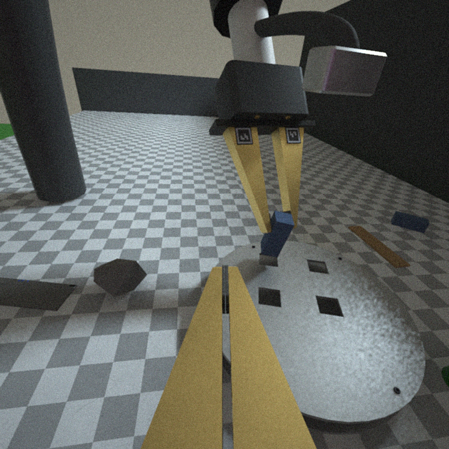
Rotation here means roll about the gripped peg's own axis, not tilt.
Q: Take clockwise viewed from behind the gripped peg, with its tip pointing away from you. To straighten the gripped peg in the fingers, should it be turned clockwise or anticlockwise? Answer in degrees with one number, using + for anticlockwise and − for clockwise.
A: 24
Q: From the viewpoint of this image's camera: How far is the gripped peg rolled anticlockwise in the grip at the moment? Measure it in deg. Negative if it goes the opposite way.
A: -24
